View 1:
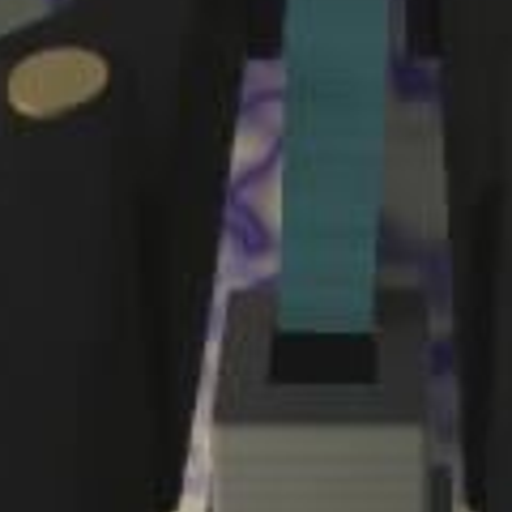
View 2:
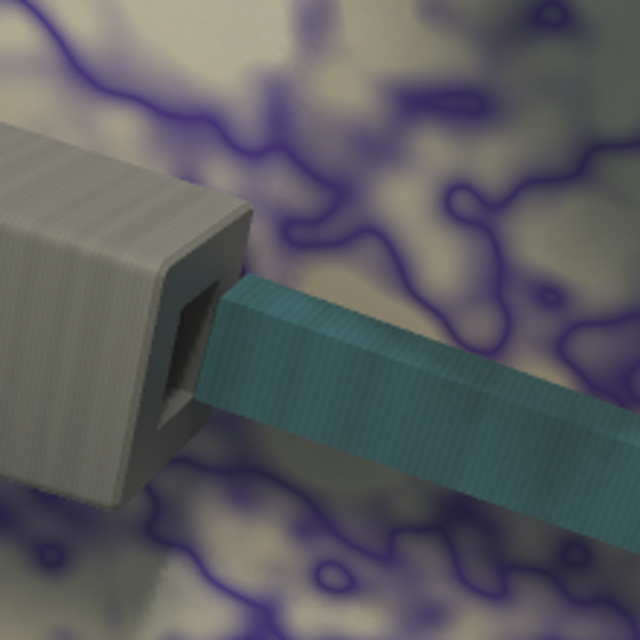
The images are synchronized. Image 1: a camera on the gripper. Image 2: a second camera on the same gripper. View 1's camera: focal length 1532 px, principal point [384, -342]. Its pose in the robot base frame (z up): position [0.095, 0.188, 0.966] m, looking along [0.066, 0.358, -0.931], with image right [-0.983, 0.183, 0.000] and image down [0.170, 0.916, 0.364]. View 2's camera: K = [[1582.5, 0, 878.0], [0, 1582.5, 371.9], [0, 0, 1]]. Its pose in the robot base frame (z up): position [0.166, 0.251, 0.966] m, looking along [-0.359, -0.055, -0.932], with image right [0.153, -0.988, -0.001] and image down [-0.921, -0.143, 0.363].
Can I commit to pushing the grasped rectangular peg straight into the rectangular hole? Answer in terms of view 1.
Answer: No. Swing the grasped rectangular peg's back end 3° left, pivoting on its tip. Move the grasped rectangular peg 4.5 mm towards the camera. Then push it straight in.
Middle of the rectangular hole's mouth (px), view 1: [323, 352]
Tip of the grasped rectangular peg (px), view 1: [325, 311]
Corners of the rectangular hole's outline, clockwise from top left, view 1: [272, 323], [377, 323], [376, 383], [266, 383]
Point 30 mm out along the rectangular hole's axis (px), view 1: [317, 72]
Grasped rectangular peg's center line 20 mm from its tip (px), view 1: [333, 131]
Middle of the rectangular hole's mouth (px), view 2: [189, 353]
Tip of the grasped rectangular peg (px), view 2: [218, 334]
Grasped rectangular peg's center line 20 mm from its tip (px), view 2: [480, 427]
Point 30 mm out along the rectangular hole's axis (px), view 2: [598, 480]
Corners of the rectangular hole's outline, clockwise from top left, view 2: [181, 308], [220, 277], [196, 394], [156, 431]
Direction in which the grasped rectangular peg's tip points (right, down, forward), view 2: [-0.93, -0.35, -0.14]
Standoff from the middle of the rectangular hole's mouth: 0.4 mm
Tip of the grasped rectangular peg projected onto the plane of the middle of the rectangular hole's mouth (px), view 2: [213, 332]
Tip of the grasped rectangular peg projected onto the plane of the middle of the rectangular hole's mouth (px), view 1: [325, 314]
